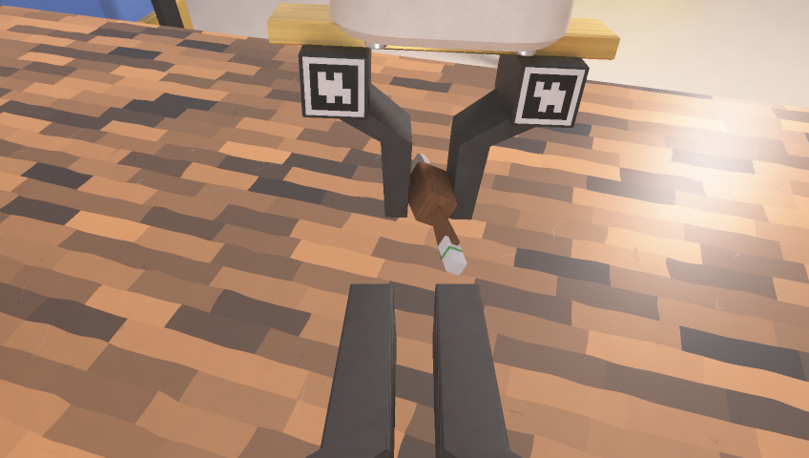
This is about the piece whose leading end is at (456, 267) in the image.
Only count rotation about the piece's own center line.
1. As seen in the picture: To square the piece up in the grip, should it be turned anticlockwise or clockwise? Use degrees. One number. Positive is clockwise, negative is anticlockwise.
-25

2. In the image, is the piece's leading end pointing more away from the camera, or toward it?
toward

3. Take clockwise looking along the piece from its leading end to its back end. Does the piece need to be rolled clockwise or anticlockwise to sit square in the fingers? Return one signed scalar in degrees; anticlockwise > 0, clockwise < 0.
25
